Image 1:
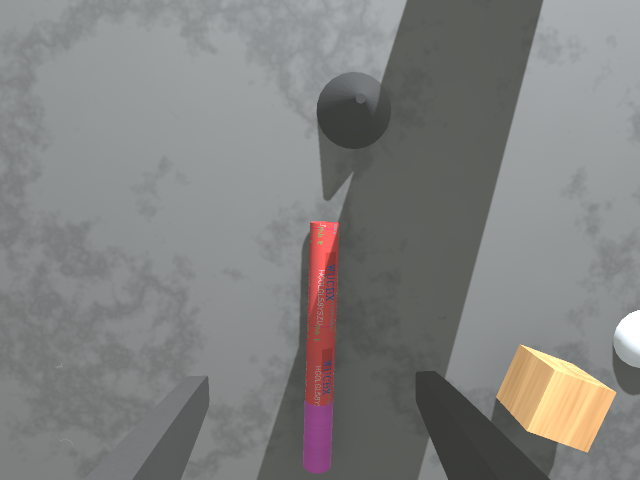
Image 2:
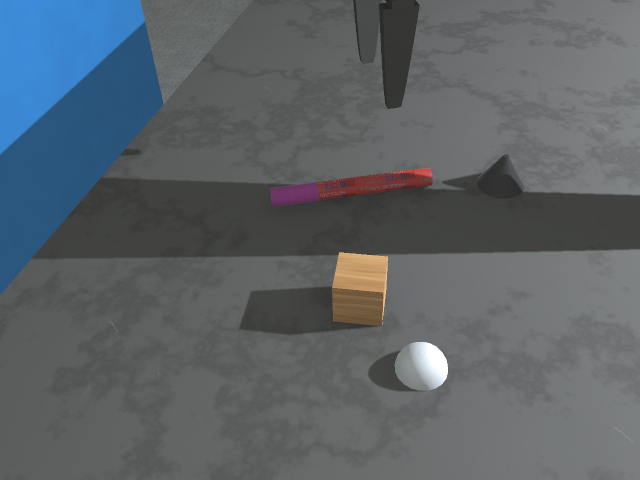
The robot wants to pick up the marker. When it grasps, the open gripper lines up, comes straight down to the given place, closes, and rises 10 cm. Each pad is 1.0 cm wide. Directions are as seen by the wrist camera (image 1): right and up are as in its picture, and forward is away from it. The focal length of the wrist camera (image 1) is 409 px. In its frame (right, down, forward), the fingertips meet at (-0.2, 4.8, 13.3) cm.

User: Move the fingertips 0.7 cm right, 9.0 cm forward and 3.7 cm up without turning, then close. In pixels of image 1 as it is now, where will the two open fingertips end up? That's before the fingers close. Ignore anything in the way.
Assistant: (266, 260) and (389, 259)

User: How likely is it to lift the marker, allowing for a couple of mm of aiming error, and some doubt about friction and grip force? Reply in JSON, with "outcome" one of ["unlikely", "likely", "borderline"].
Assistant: {"outcome": "likely"}

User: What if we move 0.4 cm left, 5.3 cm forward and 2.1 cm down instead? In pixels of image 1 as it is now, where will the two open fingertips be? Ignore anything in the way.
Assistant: (232, 392) and (379, 389)

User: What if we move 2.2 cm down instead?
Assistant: (208, 458) and (415, 453)
